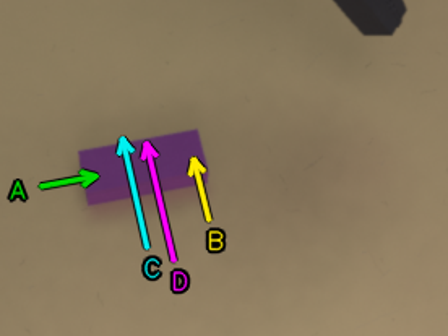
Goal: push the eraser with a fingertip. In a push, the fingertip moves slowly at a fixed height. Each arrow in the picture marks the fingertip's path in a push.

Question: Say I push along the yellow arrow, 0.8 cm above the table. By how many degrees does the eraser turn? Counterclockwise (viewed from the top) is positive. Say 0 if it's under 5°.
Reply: 36
